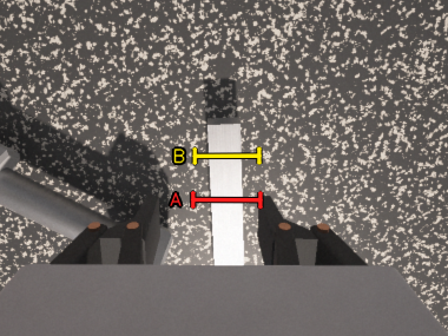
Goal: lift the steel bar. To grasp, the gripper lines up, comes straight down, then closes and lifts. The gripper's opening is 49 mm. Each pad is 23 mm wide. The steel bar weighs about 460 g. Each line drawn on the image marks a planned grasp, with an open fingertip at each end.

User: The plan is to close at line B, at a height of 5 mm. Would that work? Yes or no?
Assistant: Yes
